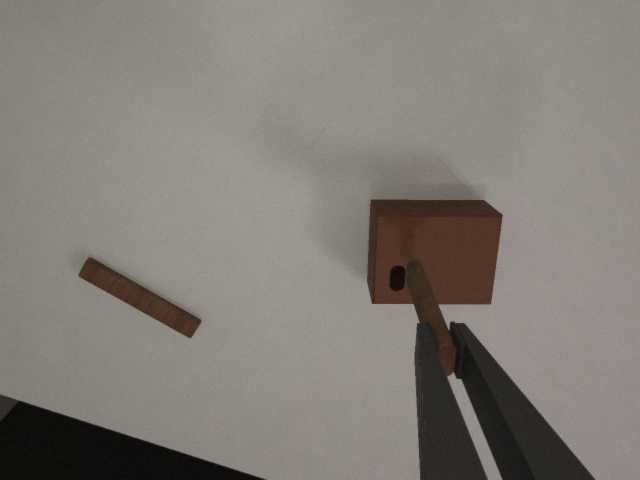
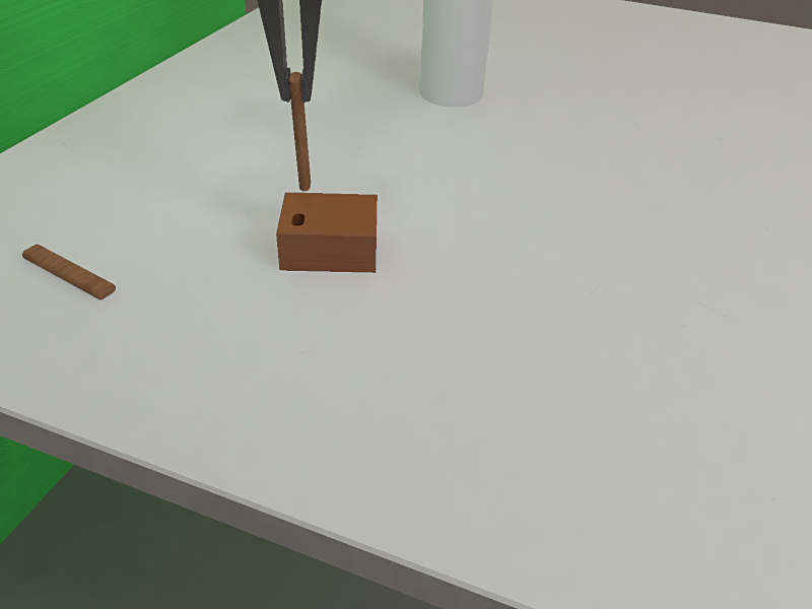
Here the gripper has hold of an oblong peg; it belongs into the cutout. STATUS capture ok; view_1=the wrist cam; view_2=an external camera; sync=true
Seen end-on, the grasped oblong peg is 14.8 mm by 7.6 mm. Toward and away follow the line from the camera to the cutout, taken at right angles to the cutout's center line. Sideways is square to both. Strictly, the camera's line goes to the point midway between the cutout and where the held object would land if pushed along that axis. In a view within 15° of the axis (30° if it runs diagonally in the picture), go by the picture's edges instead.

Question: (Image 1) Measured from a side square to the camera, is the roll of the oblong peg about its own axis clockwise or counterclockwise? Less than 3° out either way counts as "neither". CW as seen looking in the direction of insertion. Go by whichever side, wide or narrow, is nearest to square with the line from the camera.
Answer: Clockwise
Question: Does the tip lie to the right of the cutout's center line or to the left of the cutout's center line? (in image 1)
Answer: Right
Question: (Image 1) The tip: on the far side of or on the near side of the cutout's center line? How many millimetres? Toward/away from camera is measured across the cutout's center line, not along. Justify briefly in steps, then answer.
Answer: Image 1: tip at (413, 271), cutout at (397, 278)
Image 2: tip at (305, 186), cutout at (298, 219)
Let g be the gap along the axis, d the offset away from image 1's camera, and s the offset to the right in image 1
s ≈ 9.4 mm
In image 1 it looks -0.9 mm out along the axis: 0.42 g + 0.91 d - 0.04 s = -0.9
In image 2 it looks 22.9 mm out along the axis: 0.84 g - 0.53 d + 0.16 s = 22.9
Solving: g = 19.4 mm, d = -9.6 mm
So: Near side, 9.6 mm
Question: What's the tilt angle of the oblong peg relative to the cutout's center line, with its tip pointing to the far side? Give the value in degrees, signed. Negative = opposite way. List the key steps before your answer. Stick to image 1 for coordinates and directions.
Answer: If it were straight, the oblong peg would be seen about 25° from end-on
It's seen about 26° from end-on
Its tail end leans 26 - 25 = 1° to the far side, so its tip points to the near side
So: -1
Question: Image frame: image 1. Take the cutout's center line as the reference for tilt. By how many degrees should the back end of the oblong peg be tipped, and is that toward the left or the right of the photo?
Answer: 2°, toward the right.
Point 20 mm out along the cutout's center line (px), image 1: (403, 293)
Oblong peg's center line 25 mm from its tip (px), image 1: (421, 293)
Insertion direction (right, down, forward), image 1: [0.00, -0.33, 0.95]
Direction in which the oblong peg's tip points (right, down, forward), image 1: [0.03, -0.36, 0.93]
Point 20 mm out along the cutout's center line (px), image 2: (296, 194)
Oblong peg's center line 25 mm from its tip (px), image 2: (302, 154)
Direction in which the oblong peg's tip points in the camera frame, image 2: [-0.02, 0.73, 0.68]
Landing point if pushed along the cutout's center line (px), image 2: (306, 209)
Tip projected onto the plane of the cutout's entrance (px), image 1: (407, 257)
